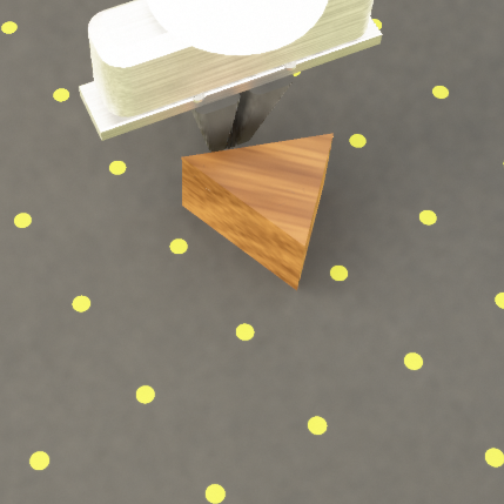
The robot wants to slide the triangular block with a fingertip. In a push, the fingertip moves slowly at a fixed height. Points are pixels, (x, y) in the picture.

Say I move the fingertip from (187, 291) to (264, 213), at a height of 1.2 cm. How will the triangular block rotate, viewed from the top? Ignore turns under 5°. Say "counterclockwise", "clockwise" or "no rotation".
no rotation
